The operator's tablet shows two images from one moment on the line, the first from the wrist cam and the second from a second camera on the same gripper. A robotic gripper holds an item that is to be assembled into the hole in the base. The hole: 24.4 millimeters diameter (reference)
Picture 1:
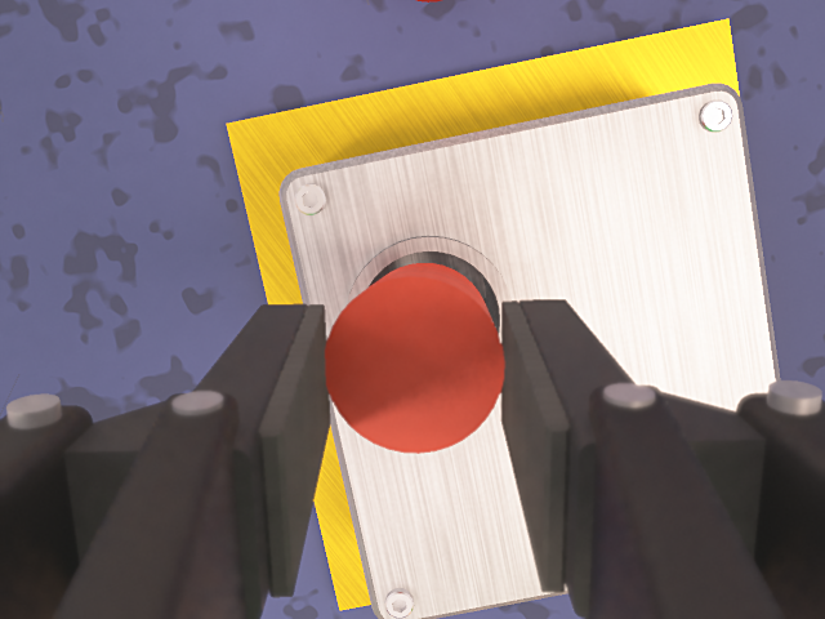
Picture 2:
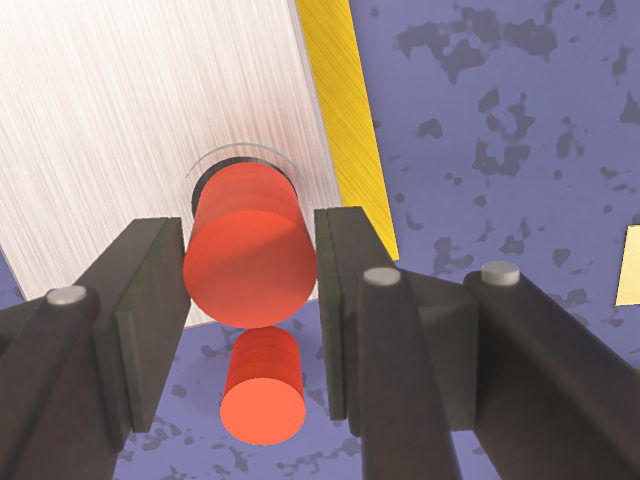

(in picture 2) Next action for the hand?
Tilt the item's back end 4 degrees left, pivoting on its leading end. Move the item 0.0008 m left and 0.0007 m to the far side. Then push it straight in.
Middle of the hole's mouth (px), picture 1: (429, 321)
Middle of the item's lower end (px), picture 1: (424, 327)
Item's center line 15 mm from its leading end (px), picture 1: (419, 345)
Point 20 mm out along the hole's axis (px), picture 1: (432, 345)
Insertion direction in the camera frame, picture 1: [0.00, -0.16, 0.99]
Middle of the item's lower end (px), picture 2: (248, 208)
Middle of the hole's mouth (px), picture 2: (245, 207)
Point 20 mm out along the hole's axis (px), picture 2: (239, 246)
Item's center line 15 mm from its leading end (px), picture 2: (249, 237)
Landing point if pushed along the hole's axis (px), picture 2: (249, 204)
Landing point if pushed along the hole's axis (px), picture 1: (424, 324)
